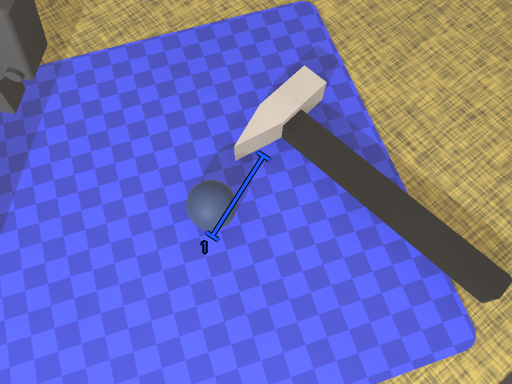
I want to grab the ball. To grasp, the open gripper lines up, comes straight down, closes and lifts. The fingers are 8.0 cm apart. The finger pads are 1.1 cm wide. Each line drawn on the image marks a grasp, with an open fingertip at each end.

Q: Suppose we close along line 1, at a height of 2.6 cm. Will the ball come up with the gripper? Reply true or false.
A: false
